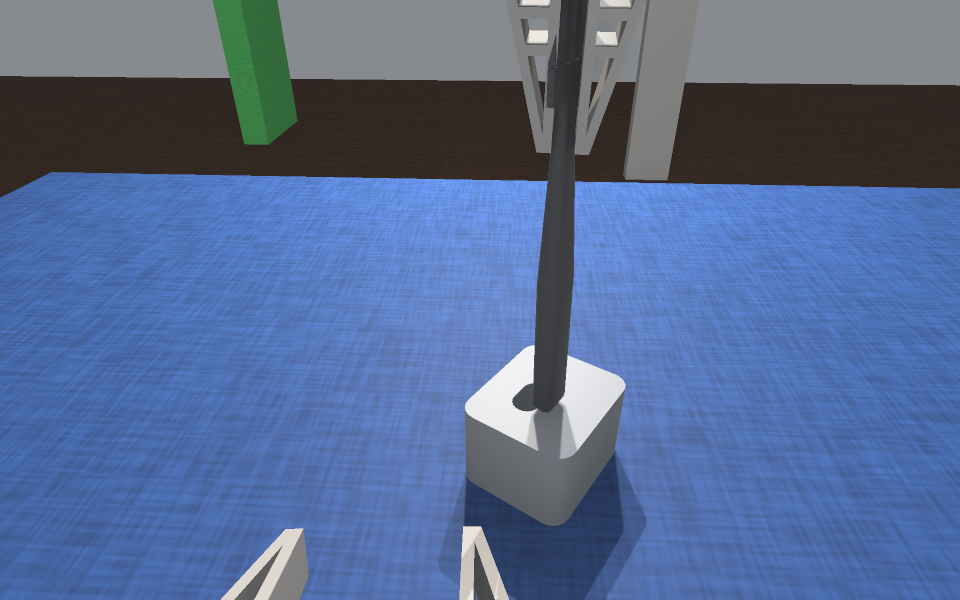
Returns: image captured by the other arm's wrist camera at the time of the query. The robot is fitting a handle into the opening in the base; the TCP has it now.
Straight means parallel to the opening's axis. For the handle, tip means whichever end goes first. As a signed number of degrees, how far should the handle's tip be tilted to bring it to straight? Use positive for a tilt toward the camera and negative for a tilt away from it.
+2°
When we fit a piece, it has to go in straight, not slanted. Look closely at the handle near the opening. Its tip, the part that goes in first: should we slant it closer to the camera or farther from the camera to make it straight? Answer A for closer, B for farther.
A
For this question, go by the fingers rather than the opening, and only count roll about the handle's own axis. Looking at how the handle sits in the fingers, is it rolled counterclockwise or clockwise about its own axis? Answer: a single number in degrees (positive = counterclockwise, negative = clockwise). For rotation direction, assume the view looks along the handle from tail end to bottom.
-27
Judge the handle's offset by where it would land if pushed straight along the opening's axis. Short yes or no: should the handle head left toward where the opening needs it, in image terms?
Yes
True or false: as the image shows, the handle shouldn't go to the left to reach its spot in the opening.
False
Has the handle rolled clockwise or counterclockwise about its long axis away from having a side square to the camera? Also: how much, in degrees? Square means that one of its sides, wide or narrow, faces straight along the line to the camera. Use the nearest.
clockwise, 27°
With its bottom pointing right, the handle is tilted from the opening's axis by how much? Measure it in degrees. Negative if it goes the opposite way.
1
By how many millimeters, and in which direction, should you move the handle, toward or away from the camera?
4 mm away from the camera
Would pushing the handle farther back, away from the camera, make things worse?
No
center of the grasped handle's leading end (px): [548, 404]
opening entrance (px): [530, 396]
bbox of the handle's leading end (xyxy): [538, 396, 557, 412]
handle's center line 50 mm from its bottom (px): [554, 297]
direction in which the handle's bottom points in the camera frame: [0.02, 0.83, 0.56]
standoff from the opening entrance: 0 mm
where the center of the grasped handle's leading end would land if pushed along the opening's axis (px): [548, 405]
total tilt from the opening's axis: 2°
